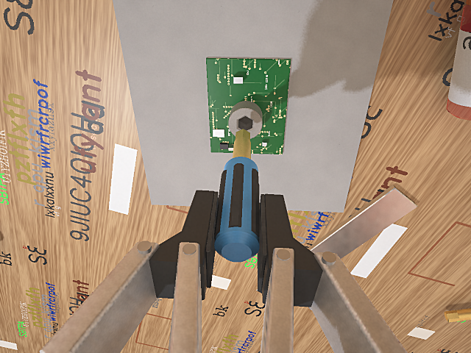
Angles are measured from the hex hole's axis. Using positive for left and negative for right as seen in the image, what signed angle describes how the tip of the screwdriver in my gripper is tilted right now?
1.7°
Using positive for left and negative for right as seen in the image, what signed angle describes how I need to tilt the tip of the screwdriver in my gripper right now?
-1.7°
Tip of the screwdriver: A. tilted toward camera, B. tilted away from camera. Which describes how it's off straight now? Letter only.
A
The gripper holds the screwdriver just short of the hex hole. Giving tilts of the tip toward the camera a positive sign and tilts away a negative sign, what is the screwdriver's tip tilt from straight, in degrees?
+3.6°
